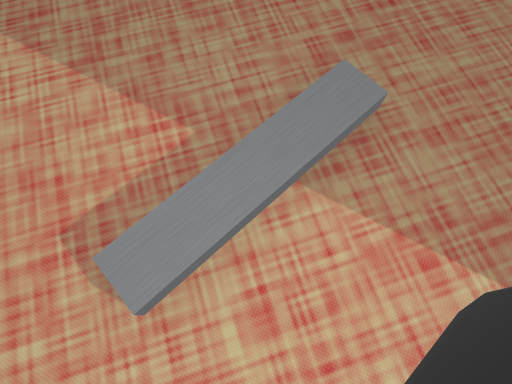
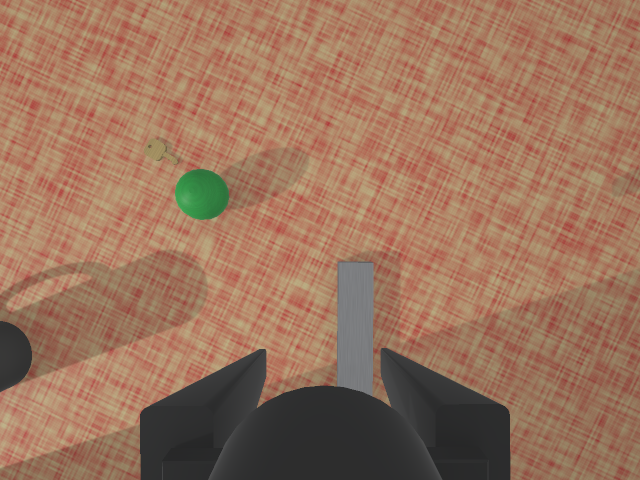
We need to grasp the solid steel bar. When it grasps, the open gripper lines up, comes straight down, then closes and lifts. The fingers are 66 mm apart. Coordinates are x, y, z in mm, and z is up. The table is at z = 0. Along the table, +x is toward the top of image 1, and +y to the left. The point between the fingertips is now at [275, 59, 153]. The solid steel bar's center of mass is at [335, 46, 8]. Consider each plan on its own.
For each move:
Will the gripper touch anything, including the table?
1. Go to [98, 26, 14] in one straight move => Yes.
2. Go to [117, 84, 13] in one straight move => Yes.
